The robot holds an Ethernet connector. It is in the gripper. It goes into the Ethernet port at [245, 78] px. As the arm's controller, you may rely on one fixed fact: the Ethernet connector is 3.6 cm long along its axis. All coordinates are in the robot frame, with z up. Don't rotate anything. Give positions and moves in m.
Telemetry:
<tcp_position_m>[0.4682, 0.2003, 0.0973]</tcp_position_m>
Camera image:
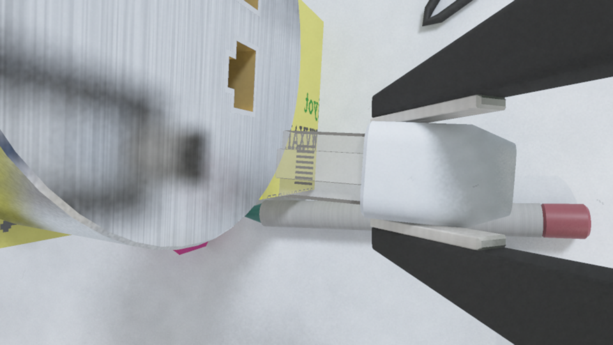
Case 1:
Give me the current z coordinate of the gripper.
0.0973 m
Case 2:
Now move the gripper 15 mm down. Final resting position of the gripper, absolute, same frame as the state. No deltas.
[0.4682, 0.2003, 0.0823]
